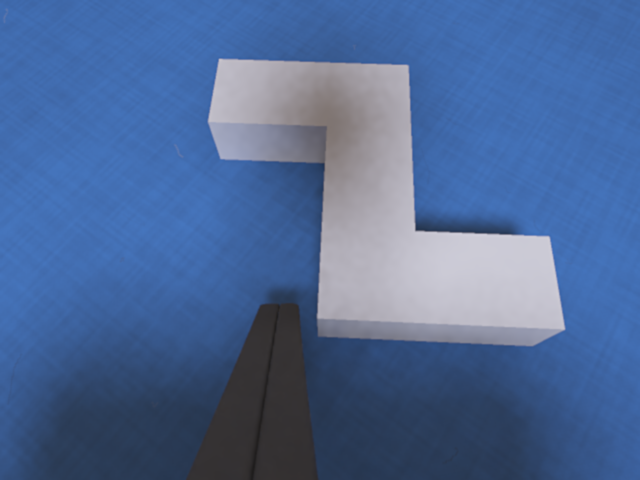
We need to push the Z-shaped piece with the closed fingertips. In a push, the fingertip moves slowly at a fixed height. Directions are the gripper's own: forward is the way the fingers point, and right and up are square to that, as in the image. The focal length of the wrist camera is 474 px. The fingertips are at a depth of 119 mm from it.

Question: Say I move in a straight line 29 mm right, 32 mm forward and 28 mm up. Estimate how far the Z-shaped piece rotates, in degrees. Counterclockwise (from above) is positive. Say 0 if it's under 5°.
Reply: 22
